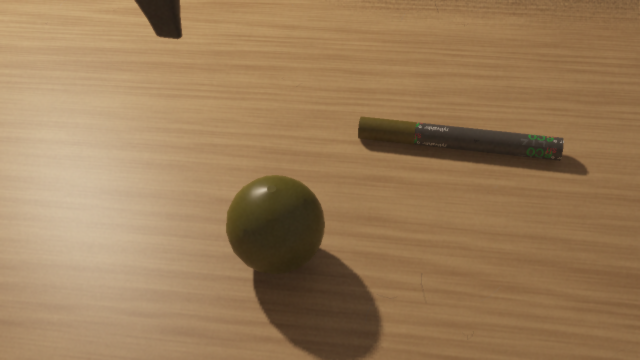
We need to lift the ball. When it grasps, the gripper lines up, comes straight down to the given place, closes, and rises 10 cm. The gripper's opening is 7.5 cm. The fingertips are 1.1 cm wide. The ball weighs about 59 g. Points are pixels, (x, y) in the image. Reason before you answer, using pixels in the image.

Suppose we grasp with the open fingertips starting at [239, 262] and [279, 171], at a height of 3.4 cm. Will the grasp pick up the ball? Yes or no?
Way in: clear.
The fingers overlap it by 2.3 cm from their tips.
Width at the pads: 5.4 cm
Once gripped, the pads press on it about 15° from head-on.
Weight: about 59 g
Center of mass: [275, 224], 0.9 cm horizontally from the middle of where it's gripped
The pads can hold that.
Answer: Yes
